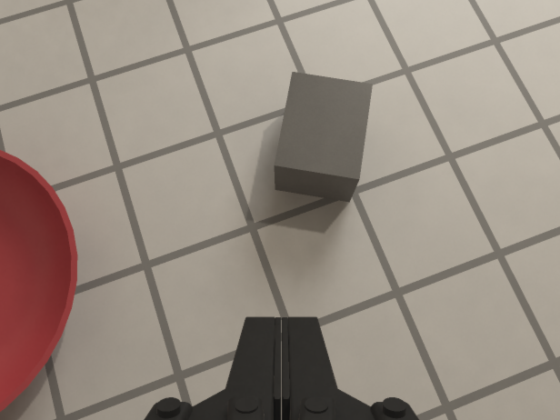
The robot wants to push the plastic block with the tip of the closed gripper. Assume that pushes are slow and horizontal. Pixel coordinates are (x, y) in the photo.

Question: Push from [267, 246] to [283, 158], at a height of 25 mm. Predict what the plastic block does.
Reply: It slides, and turns clockwise by about 10° (seen from above).
